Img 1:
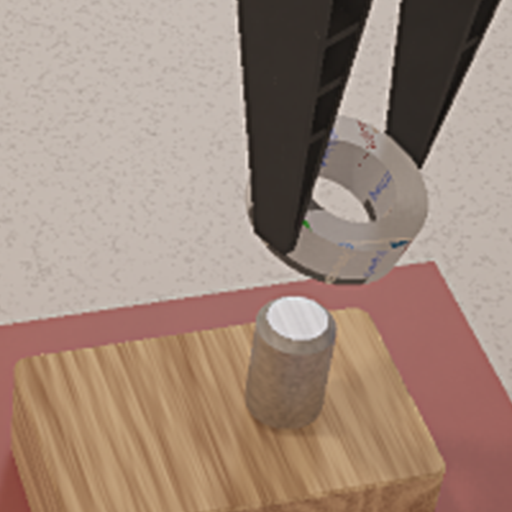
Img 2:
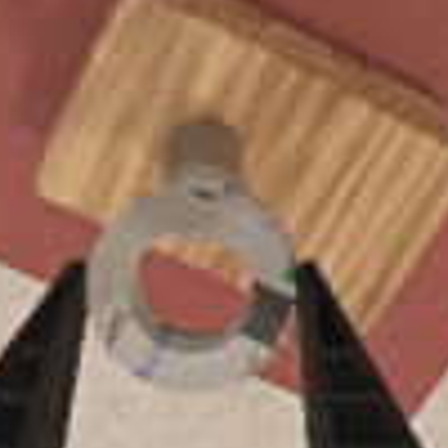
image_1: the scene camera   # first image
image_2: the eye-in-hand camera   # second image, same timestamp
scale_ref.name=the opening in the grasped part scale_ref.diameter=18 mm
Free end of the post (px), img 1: (297, 318)
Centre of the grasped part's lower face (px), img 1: (323, 216)
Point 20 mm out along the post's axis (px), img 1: (311, 240)
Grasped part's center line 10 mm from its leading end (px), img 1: (346, 183)
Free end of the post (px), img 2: (201, 208)
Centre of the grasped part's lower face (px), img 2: (198, 276)
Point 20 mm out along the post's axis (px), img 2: (197, 264)
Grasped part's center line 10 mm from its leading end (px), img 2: (190, 292)
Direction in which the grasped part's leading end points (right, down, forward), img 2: [0.10, -0.22, 0.97]
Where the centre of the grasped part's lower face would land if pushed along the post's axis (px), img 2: (202, 197)
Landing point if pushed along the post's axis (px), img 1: (304, 324)
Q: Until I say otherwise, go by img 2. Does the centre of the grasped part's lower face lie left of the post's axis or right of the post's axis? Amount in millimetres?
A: 0 mm
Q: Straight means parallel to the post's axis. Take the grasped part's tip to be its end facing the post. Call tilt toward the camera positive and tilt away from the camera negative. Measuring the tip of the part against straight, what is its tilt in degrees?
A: -16°
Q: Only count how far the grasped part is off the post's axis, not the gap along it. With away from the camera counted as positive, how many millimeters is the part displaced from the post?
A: -2 mm
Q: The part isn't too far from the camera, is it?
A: No, it isn't.
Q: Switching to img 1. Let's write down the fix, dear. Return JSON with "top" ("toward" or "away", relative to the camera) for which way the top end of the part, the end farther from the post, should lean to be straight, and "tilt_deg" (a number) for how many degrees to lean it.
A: {"top": "away", "tilt_deg": 6}
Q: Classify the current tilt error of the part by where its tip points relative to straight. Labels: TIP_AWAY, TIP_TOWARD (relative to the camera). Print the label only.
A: TIP_AWAY
